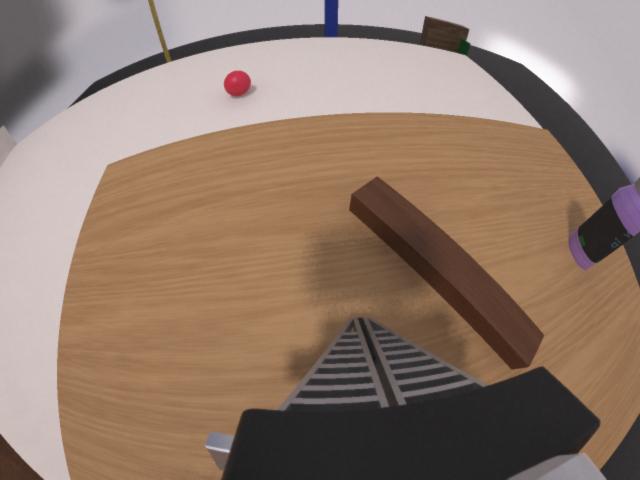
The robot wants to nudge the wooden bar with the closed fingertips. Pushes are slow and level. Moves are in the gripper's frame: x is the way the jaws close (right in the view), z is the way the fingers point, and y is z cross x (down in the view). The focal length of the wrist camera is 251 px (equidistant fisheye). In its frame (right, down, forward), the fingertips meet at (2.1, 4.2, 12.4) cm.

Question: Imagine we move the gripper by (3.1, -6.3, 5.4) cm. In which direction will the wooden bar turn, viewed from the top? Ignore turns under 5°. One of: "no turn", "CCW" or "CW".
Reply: CW
